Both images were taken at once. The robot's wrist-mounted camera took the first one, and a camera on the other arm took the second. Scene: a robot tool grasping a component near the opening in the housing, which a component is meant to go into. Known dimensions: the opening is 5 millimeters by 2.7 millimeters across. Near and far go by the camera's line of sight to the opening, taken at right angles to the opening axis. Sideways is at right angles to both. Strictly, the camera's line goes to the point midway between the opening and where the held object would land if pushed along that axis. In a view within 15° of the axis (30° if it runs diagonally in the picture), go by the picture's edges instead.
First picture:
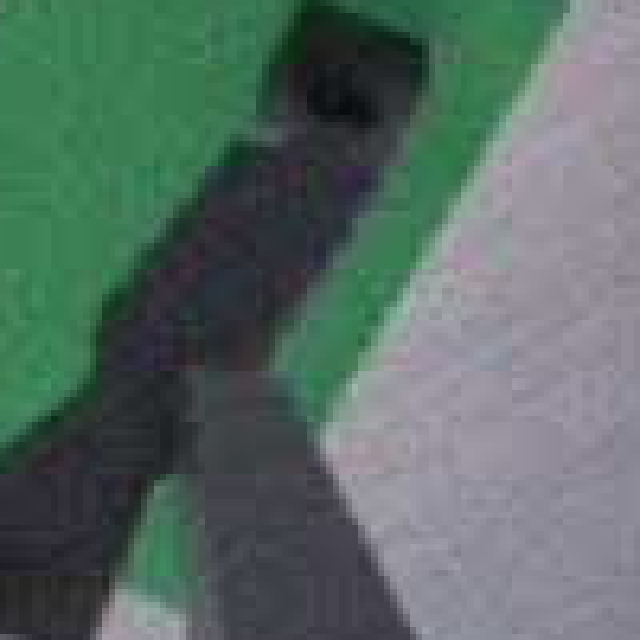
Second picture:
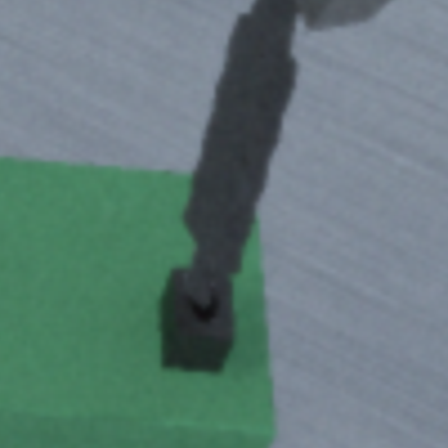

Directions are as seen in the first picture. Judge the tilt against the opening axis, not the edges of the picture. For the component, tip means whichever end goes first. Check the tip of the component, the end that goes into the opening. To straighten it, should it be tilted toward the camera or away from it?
Toward the camera
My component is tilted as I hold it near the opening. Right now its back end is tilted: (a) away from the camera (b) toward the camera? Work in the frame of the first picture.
b
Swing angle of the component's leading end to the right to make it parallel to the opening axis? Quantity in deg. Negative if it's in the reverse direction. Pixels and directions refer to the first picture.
-12.2
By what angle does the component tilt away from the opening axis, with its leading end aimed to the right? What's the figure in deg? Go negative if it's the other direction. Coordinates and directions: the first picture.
12.2
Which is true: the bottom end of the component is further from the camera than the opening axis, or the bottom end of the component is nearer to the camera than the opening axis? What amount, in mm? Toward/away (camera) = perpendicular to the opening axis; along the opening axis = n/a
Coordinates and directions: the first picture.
1 mm further
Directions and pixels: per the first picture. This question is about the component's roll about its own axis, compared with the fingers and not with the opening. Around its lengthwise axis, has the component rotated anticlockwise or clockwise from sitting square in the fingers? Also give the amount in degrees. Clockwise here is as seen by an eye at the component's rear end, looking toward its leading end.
1.3 degrees clockwise
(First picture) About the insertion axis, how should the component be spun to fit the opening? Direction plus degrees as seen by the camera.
CW 17.1°
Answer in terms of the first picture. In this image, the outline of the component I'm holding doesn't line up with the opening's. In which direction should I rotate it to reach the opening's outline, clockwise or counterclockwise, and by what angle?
Clockwise, 17.1°.
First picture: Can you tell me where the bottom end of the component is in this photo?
(329,133)
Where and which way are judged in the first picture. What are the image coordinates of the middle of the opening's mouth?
(339,107)
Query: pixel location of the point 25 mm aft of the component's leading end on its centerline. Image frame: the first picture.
(210,299)
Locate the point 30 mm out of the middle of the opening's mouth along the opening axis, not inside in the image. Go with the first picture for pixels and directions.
(309,358)
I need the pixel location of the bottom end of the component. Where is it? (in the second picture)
(196,292)
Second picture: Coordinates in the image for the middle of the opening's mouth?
(204,302)
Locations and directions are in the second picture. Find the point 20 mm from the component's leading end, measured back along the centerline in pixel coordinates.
(238,143)
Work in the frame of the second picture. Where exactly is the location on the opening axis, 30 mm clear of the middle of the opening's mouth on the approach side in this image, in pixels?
(277,125)
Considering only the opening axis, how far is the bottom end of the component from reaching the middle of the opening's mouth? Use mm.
2 mm
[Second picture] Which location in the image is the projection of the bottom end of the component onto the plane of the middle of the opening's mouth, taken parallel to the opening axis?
(193,300)
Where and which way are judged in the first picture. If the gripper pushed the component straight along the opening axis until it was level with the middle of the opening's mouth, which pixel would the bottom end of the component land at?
(331,121)
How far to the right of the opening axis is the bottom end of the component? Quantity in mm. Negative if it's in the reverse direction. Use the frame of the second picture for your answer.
-1
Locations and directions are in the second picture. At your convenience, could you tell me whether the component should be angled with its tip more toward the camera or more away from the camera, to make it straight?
Away
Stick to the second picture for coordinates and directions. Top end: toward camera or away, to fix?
toward
